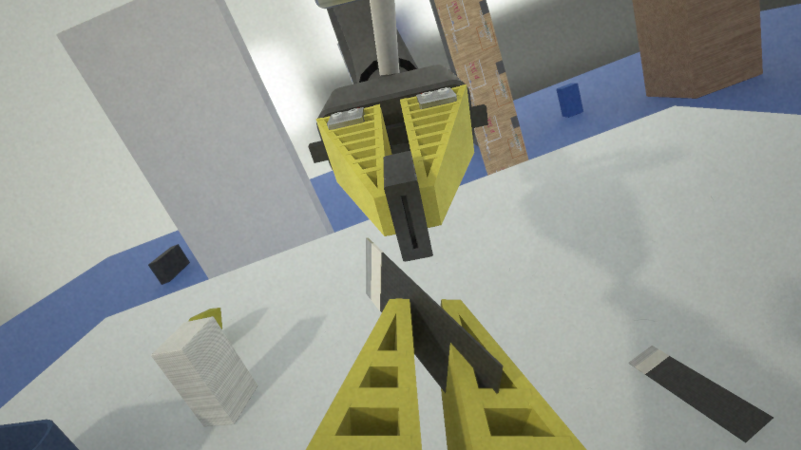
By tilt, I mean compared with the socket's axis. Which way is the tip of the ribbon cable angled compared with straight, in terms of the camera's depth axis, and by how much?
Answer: Away from the camera, 7.8°
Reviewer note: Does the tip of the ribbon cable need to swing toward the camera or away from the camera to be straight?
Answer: The tip needs to swing 7.8° toward the camera.
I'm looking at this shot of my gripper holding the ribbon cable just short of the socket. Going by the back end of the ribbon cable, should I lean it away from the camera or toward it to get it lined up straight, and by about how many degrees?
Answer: Away from the camera, 7.8°
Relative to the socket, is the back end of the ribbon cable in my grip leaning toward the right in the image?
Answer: Yes
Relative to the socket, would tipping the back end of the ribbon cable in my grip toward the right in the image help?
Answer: No
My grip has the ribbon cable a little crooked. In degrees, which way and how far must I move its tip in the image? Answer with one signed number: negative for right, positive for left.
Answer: -27.7°
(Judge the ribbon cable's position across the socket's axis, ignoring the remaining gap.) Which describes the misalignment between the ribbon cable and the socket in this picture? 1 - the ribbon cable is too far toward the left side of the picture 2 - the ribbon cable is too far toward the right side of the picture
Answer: 1
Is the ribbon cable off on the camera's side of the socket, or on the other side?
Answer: the other side
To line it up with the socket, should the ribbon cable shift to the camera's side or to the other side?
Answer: the camera's side
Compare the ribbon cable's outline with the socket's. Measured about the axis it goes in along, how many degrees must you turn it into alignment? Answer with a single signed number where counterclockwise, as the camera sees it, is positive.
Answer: +16.6 degrees
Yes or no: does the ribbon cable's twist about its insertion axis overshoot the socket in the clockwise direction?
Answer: Yes
